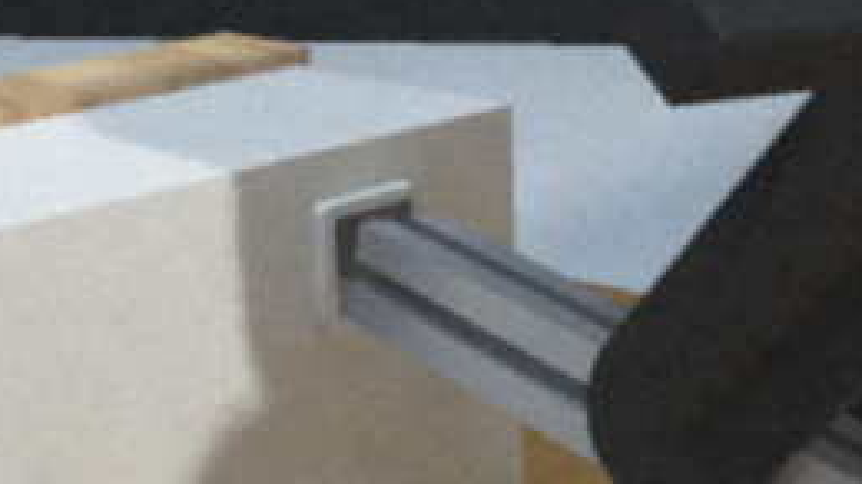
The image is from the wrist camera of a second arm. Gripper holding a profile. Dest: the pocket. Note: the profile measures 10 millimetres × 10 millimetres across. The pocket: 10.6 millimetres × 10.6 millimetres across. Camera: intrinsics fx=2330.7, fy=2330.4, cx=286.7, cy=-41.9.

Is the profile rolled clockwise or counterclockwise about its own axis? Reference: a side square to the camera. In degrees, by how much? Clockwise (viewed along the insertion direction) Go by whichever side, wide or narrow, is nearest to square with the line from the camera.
Counterclockwise, 27 degrees

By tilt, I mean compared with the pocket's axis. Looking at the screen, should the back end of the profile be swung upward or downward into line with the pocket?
upward

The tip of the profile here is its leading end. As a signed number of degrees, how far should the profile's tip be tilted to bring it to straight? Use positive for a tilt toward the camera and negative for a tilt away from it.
+5°

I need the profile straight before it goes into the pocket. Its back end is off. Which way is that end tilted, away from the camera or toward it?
Toward the camera.
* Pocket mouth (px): x=375, y=259
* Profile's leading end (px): x=395, y=266
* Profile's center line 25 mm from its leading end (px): x=552, y=351
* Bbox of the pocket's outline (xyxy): [334, 197, 415, 322]
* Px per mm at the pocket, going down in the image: 10.0
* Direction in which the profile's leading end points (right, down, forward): [-0.53, -0.20, 0.82]
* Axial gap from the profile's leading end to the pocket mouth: 3 mm
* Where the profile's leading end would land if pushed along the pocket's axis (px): x=375, y=261
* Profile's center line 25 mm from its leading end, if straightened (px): x=582, y=316
